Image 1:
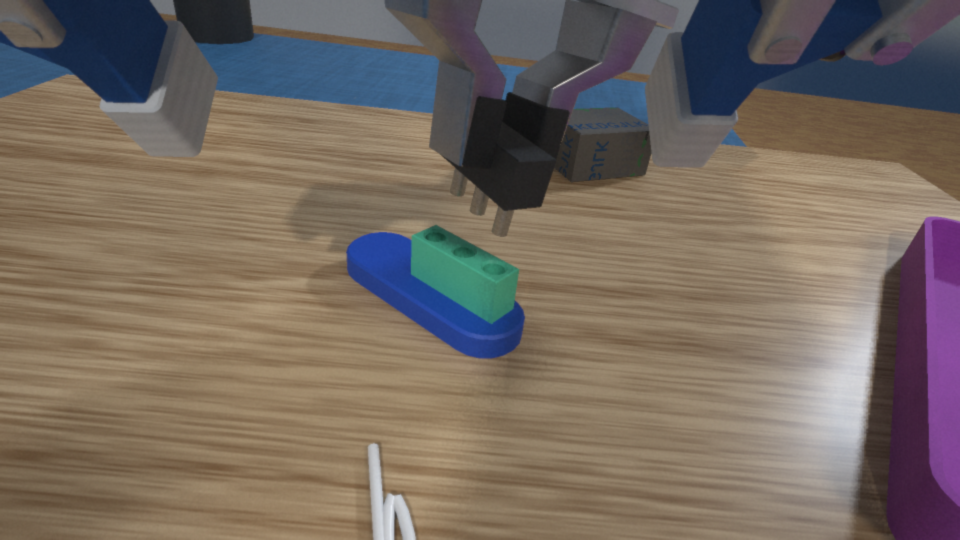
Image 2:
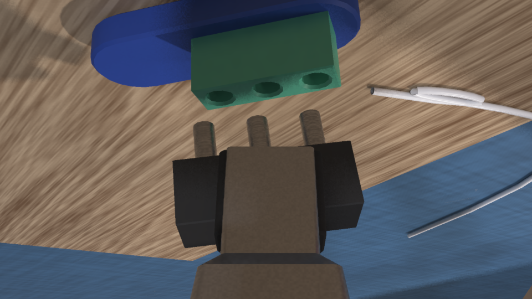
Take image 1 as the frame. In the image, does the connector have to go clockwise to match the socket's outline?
No.
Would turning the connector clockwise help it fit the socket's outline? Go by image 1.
No.
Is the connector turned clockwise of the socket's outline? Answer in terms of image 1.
Yes.
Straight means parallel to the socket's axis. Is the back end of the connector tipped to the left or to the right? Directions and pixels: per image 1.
right
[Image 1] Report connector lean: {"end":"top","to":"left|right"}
{"end":"top","to":"right"}
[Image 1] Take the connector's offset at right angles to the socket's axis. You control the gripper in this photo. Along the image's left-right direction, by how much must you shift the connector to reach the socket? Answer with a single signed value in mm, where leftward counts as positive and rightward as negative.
+2.9 mm
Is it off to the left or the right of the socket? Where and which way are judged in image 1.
right
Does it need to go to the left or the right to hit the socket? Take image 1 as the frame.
left
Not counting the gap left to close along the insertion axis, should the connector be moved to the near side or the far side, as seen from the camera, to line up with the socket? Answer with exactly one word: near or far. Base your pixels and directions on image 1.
near
